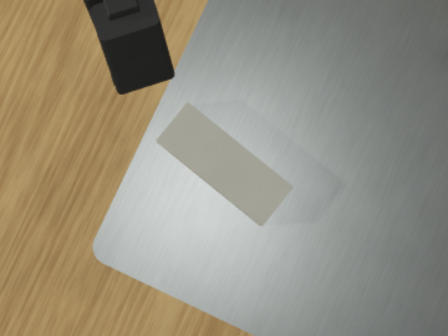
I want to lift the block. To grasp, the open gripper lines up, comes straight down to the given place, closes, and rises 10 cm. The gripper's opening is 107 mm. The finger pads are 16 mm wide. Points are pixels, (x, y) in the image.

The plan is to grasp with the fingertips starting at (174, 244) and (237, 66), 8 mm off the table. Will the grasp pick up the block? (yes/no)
yes
